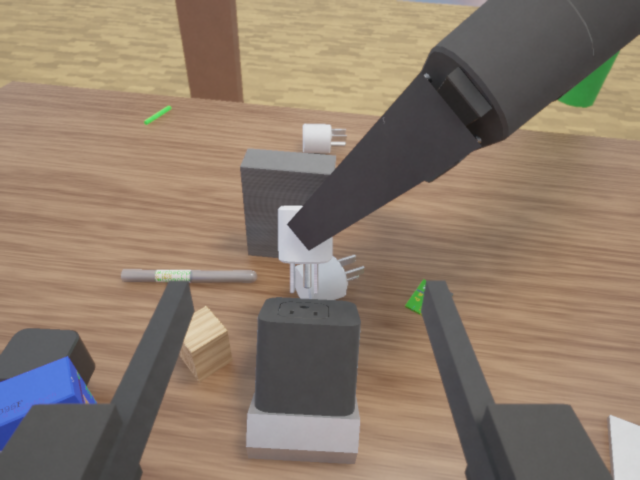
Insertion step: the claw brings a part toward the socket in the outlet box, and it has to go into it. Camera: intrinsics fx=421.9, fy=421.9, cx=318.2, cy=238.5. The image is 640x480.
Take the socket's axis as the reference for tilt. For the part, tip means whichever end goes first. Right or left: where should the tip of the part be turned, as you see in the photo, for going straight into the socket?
left
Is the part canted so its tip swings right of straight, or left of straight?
Right
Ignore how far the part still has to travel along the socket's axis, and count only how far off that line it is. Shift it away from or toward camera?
Toward
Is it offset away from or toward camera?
Away
